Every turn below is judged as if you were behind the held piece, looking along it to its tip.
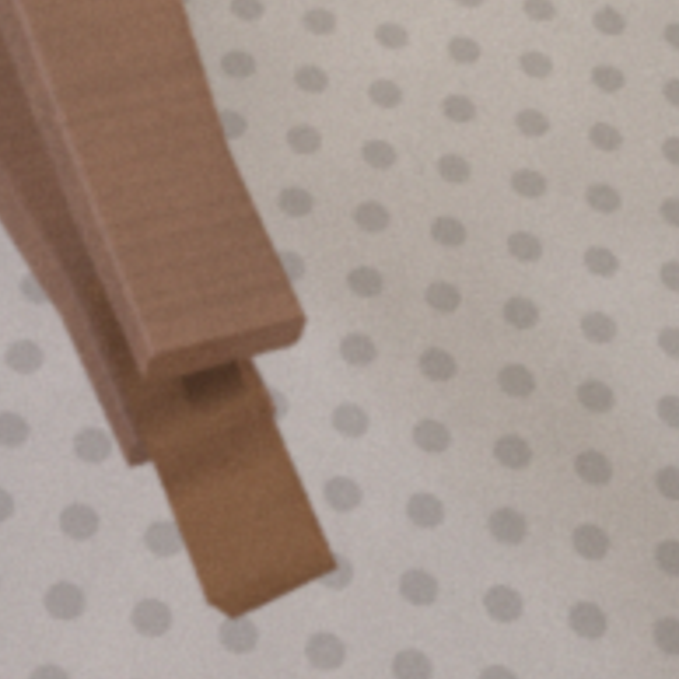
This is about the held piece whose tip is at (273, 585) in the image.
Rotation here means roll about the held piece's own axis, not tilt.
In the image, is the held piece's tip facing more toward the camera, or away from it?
Toward
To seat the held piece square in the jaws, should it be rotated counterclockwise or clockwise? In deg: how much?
32 deg counterclockwise
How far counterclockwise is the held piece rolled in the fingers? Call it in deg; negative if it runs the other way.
-32
